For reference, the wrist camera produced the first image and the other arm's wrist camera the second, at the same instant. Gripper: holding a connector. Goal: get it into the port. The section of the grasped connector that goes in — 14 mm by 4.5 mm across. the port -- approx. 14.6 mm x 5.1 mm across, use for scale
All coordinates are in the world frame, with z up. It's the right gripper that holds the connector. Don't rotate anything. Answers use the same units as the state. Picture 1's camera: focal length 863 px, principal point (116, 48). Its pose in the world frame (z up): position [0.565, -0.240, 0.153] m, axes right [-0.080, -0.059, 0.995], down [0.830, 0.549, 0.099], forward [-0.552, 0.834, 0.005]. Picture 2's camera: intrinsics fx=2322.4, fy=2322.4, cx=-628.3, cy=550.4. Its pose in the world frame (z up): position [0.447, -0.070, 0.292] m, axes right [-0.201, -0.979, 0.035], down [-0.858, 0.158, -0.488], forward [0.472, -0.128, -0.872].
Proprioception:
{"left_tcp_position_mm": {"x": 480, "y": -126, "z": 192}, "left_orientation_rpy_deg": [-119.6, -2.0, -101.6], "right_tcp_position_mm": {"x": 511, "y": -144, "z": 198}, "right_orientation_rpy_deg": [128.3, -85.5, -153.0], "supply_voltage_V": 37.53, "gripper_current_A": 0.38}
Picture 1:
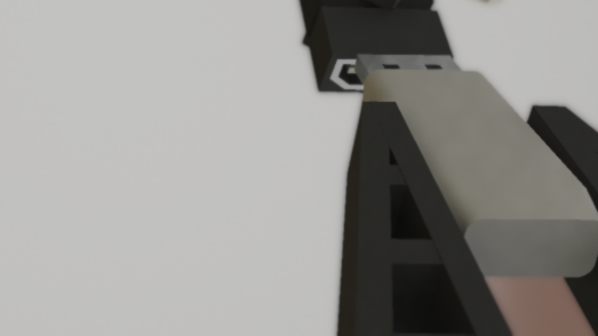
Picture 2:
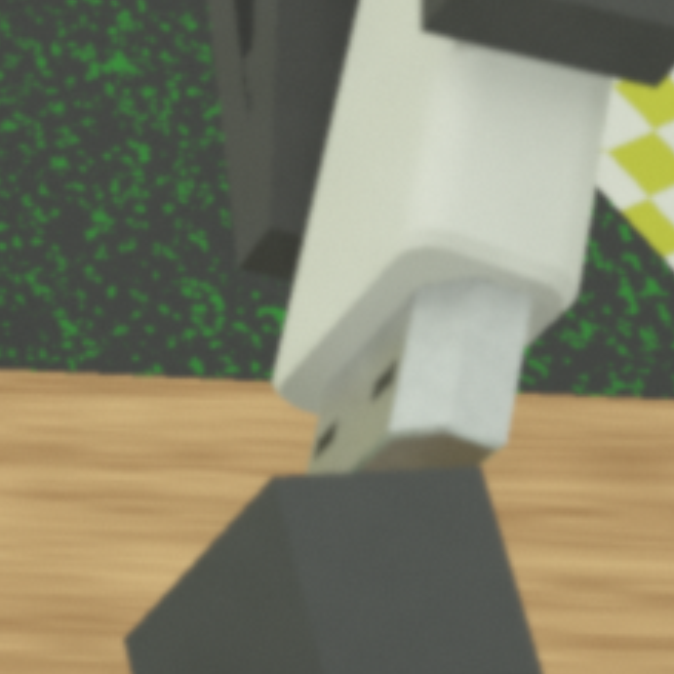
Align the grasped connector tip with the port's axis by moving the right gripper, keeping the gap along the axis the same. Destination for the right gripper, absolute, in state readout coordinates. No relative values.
{"x": 512, "y": -139, "z": 198}
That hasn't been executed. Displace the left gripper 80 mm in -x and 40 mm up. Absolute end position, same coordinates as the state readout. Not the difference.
{"x": 400, "y": -126, "z": 232}
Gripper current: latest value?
0.38 A
